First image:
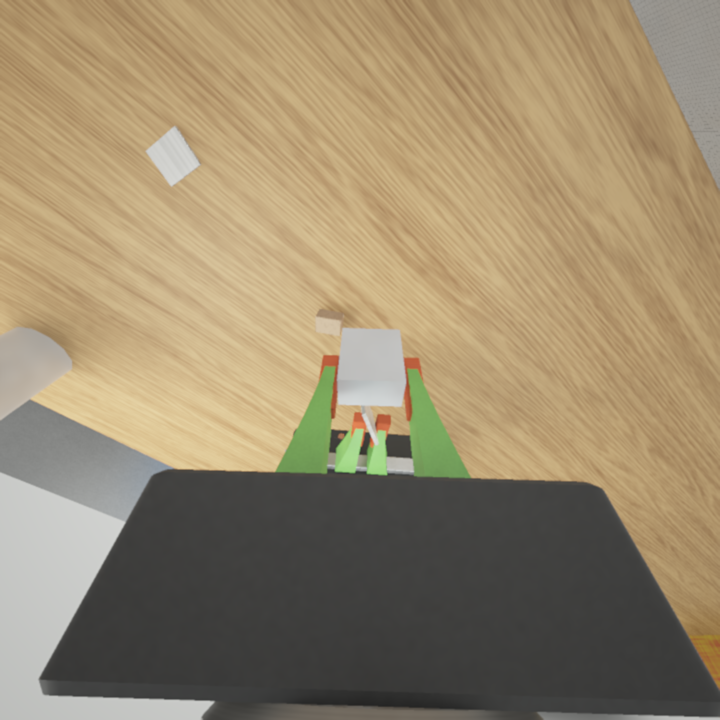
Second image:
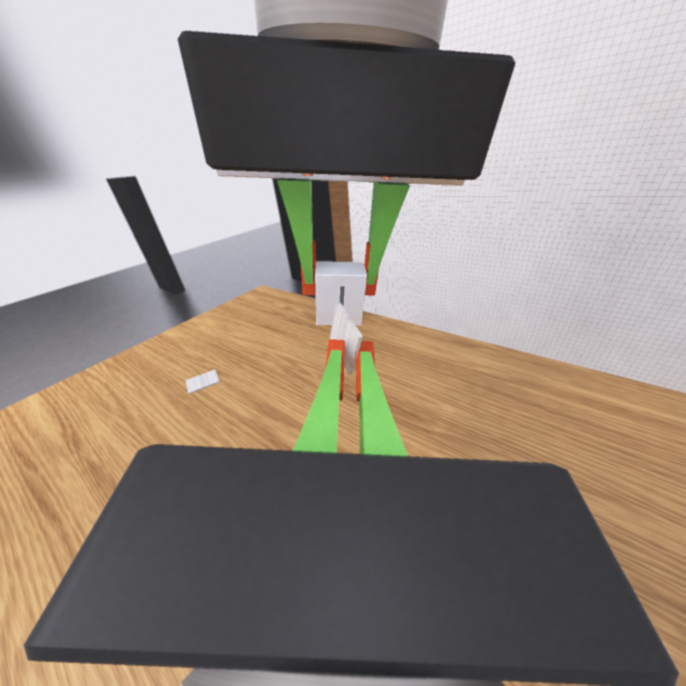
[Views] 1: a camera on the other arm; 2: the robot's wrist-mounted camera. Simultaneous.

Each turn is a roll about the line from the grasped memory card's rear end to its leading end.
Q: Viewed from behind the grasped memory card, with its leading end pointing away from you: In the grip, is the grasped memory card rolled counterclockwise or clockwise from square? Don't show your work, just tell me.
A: Clockwise
